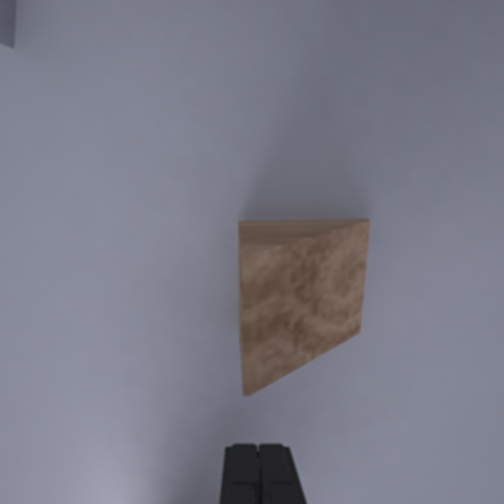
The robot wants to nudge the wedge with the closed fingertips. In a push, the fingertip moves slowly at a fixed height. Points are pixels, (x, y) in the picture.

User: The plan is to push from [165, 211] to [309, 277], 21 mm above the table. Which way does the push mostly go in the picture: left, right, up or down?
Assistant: right

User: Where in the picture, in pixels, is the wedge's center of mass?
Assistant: [287, 292]

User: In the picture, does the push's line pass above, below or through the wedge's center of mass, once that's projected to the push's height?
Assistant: Above it

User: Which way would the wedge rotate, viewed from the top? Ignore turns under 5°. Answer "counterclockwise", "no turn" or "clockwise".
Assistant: clockwise
